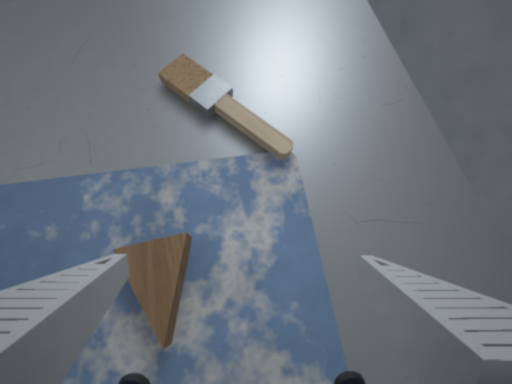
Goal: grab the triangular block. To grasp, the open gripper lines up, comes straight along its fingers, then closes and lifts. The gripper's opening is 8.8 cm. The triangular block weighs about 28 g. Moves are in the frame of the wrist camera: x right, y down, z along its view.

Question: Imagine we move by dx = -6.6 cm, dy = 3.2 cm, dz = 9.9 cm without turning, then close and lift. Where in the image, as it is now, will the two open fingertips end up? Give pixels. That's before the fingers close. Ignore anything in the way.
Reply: (103, 270) and (221, 271)

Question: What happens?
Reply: It's held firmly, and lifts cleanly.

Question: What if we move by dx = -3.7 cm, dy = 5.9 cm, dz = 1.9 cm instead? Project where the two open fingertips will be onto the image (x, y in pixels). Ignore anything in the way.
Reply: (65, 383) and (261, 381)

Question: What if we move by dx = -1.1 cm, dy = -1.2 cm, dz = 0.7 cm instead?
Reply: (109, 231) and (326, 233)

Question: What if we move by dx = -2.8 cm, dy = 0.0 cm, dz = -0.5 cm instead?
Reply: (42, 269) and (287, 270)

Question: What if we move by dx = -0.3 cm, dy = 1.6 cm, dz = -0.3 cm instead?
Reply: (116, 311) and (353, 311)

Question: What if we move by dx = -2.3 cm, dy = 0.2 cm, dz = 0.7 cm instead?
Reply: (79, 265) and (297, 266)

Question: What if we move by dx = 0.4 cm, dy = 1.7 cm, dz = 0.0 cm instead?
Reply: (138, 309) and (368, 309)

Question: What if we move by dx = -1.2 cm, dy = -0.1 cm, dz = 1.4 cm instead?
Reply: (117, 253) and (319, 254)
